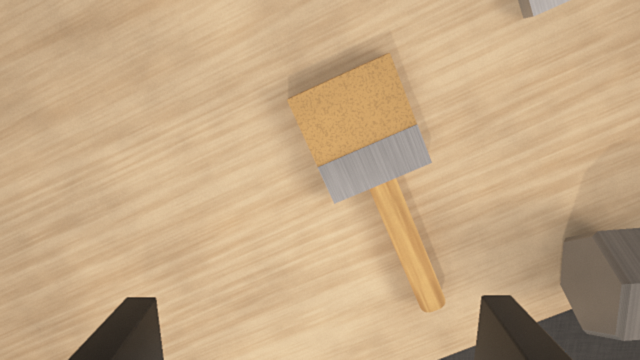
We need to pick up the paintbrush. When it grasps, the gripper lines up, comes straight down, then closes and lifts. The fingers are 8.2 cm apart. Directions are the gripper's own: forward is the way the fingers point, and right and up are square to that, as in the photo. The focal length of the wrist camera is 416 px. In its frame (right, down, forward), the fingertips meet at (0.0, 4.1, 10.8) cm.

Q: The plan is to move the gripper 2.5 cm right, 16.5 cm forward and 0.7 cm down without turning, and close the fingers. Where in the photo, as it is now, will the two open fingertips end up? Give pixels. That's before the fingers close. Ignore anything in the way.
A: (293, 185) and (420, 185)

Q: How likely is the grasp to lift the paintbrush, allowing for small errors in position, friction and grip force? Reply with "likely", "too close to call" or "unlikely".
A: likely

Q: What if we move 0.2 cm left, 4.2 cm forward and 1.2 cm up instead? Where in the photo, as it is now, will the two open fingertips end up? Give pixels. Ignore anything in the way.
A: (195, 232) and (430, 231)

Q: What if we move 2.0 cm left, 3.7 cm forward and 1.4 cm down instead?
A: (146, 306) and (378, 304)

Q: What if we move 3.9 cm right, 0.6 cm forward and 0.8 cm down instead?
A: (312, 346) and (605, 344)

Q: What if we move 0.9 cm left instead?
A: (126, 337) and (442, 335)

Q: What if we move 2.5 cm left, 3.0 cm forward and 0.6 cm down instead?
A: (121, 297) and (367, 296)

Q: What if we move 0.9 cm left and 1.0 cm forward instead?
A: (140, 315) and (431, 314)
